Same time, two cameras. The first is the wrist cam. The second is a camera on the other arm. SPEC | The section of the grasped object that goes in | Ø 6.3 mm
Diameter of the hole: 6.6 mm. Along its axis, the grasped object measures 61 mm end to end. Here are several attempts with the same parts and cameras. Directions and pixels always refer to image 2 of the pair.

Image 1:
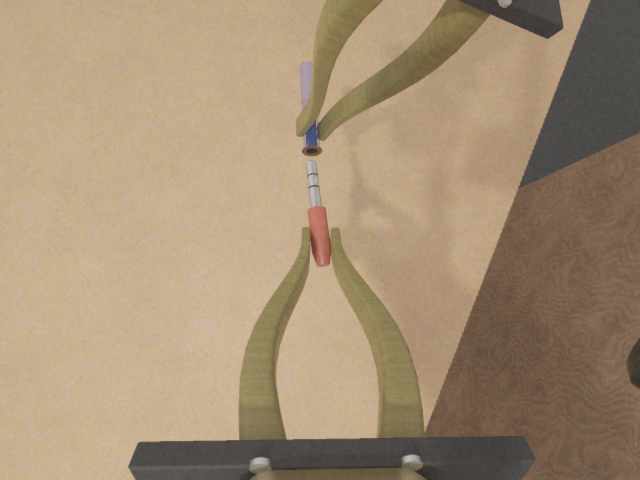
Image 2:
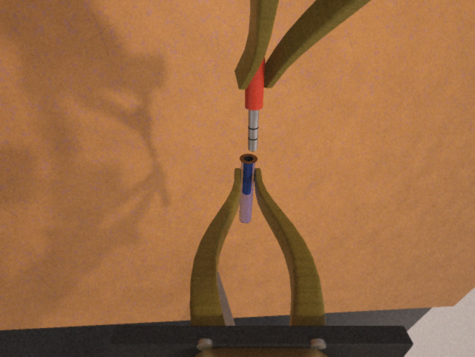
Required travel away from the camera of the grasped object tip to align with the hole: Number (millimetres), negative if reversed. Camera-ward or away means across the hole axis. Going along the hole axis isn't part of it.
2

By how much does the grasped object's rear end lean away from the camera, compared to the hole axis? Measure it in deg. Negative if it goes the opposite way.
-4

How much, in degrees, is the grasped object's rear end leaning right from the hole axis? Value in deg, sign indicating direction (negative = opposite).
-2

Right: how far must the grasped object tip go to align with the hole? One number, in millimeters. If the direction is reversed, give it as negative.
-2

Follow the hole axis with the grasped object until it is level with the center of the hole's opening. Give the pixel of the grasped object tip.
[251, 160]

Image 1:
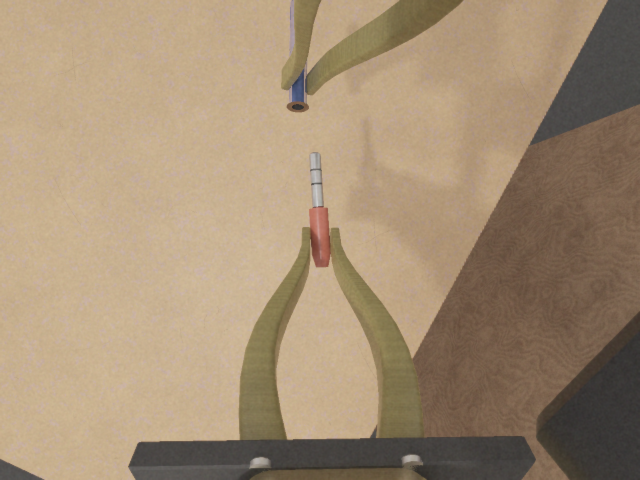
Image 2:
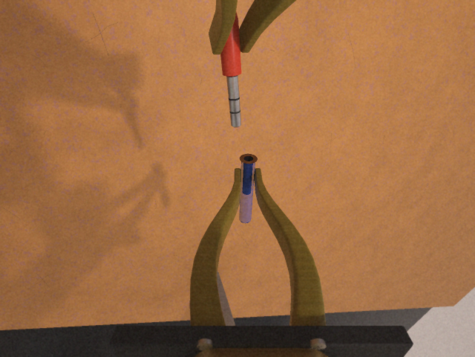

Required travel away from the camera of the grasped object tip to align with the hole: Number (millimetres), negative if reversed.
4

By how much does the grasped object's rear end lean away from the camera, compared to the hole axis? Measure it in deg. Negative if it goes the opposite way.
2

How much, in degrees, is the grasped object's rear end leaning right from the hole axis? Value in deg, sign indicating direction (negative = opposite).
-5

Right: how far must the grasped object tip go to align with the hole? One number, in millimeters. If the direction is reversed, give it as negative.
9

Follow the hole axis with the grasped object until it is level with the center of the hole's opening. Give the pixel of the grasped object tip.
[235, 161]
